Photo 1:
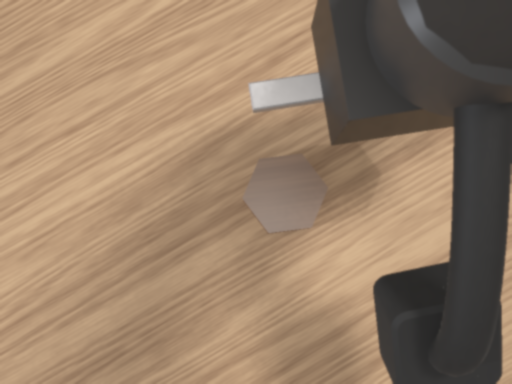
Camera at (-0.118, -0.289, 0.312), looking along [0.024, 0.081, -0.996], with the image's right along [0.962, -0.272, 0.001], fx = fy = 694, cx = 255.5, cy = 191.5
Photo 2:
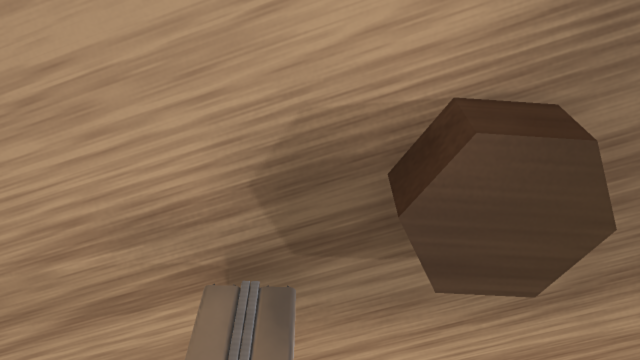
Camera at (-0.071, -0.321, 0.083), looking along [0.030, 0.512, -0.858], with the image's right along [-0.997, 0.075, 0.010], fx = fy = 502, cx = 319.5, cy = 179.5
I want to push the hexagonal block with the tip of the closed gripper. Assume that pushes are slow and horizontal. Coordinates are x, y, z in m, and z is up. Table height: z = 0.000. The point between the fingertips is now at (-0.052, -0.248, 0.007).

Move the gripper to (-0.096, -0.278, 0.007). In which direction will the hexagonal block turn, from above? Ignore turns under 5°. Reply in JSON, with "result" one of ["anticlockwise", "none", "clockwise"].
{"result": "clockwise"}
